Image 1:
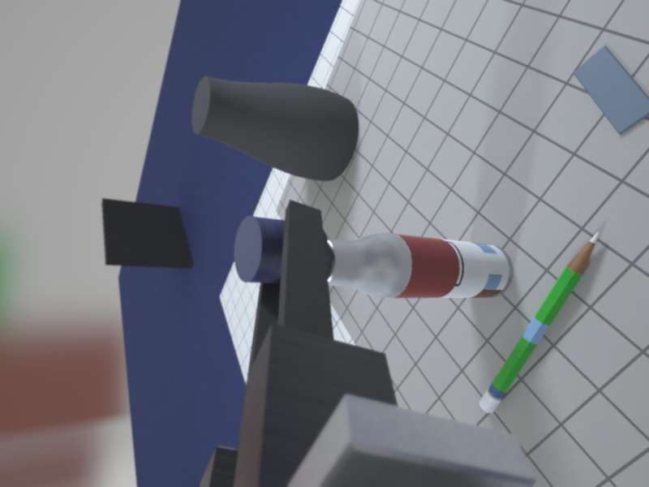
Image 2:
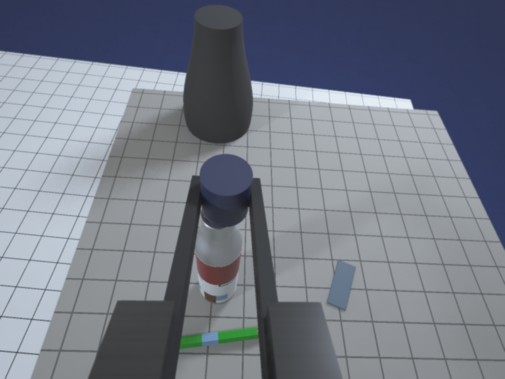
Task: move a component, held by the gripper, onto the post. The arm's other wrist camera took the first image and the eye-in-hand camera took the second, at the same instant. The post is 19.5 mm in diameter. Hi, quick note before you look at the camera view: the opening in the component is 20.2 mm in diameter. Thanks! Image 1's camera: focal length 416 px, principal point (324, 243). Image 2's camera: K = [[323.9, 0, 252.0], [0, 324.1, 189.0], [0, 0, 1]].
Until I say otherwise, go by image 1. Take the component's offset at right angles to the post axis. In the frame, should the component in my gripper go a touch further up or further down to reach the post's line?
down

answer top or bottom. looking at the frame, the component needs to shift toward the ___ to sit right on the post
bottom

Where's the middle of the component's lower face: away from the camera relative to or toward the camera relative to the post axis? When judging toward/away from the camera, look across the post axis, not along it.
toward

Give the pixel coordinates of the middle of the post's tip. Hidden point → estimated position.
(320, 261)

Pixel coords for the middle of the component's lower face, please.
(312, 253)

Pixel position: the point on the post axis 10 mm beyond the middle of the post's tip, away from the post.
(299, 260)

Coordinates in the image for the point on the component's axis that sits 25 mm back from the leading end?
(254, 249)

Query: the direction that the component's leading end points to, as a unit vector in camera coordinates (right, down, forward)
[0.83, 0.07, 0.56]

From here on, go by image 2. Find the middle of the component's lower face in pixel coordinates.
(225, 207)

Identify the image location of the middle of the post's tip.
(218, 213)

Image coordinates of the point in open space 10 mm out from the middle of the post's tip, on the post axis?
(218, 203)

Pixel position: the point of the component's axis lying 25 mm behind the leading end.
(226, 178)

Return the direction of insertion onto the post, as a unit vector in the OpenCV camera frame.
[-0.09, 0.58, 0.81]

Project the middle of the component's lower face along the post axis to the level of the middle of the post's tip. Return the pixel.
(225, 212)

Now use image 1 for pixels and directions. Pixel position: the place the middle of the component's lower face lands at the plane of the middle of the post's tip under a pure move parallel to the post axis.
(323, 254)

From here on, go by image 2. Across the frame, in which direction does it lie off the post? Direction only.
right

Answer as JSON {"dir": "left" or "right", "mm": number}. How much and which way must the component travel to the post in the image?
{"dir": "left", "mm": 3.4}
